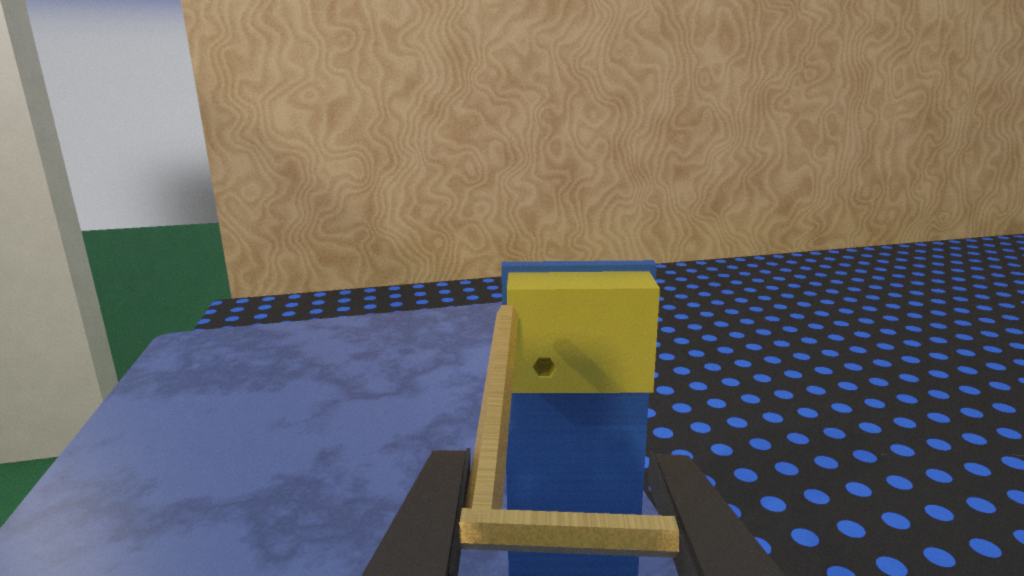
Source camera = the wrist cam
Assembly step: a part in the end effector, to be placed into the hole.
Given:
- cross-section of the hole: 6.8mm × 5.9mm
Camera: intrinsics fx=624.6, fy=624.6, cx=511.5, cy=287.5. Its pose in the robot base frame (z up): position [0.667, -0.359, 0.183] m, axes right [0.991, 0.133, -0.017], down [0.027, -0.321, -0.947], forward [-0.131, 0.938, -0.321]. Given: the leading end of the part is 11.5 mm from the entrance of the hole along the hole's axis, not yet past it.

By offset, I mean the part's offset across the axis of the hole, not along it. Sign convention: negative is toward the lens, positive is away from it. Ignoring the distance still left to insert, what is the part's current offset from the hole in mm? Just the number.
-22
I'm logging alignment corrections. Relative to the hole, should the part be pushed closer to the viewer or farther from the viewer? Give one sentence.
It should be pushed farther from the viewer.
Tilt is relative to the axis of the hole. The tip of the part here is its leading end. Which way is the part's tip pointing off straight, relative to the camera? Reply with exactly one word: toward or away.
toward
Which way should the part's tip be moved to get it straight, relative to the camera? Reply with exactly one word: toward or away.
away
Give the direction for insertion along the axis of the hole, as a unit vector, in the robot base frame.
[-0.11, 0.99, 0.00]
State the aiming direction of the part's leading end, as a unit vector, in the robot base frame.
[-0.09, 1.00, 0.04]
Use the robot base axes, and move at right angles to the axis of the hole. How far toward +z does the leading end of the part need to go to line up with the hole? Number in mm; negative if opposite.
-22
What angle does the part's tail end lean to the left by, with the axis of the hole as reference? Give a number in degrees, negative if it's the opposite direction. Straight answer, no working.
1
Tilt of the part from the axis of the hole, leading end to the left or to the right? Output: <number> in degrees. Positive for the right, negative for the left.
1
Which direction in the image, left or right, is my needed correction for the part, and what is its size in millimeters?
Right, 11 mm
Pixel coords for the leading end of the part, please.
(507, 313)
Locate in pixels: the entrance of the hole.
(544, 367)
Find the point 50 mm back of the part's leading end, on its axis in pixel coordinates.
(495, 411)
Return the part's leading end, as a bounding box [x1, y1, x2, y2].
[497, 304, 517, 321]
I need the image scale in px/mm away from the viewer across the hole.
3.0
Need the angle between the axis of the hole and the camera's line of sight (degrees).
26°
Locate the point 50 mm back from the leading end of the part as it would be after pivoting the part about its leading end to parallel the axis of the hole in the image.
(500, 403)
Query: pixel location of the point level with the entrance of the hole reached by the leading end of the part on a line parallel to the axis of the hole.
(508, 298)
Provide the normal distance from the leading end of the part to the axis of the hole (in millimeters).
25 mm
